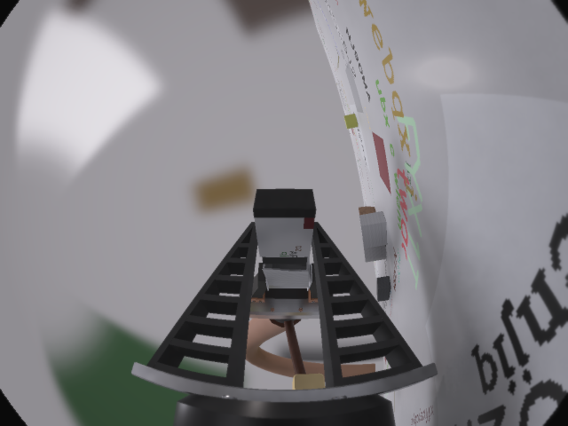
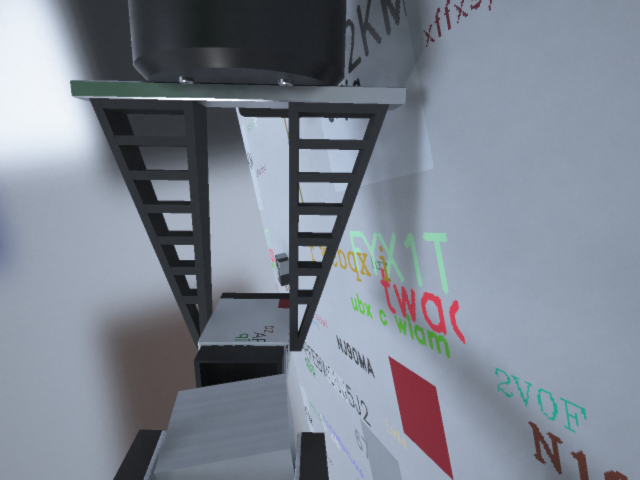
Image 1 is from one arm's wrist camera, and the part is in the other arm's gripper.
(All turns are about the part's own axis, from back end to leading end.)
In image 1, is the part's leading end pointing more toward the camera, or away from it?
toward
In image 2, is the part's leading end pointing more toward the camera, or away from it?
away
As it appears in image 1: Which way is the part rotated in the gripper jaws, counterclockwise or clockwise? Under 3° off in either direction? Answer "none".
clockwise
